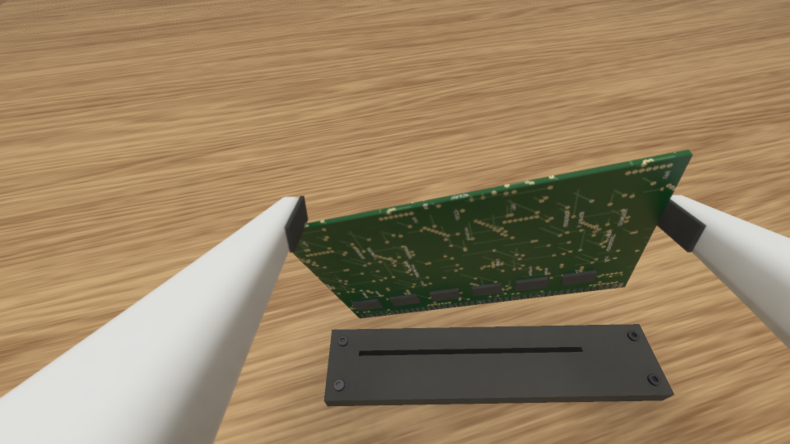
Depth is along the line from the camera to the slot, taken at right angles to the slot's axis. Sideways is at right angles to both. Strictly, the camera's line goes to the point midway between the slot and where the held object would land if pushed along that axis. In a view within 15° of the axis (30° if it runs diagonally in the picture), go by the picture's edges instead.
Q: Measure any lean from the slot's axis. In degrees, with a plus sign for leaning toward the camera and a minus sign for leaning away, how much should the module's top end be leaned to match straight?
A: -11.0°

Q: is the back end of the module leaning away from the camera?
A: no

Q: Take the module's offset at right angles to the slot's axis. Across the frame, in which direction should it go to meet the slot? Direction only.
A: right

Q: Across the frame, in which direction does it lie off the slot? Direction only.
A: left

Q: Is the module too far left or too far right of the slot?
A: left

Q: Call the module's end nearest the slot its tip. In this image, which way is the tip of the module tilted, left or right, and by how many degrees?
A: Right, 12.3 degrees

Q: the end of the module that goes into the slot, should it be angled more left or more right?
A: left

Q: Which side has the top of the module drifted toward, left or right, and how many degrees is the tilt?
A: Left, 12.3°

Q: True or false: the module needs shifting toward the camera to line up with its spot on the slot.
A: True
